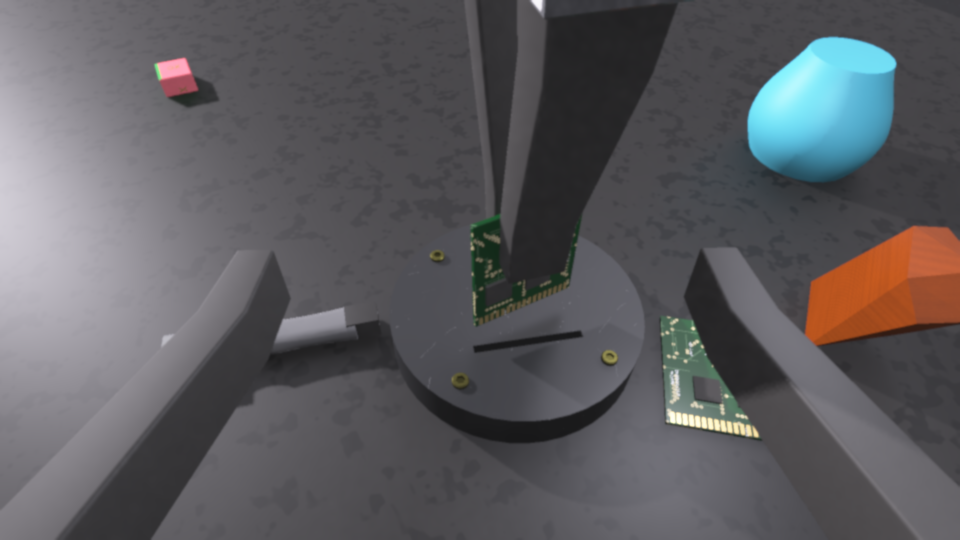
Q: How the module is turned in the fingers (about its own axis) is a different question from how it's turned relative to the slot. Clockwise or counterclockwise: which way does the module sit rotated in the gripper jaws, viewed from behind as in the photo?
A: Counterclockwise
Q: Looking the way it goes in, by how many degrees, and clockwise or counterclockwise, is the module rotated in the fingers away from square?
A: It's rotated 12° counterclockwise away from square.
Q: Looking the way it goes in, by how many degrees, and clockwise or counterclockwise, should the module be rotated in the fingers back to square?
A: It should be rotated 12° clockwise back to square.
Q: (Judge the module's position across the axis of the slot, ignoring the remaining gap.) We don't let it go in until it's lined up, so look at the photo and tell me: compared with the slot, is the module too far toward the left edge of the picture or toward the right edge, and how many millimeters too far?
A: Toward the left edge, 4 mm
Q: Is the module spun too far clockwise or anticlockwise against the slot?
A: anticlockwise
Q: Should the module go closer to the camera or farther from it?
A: Closer
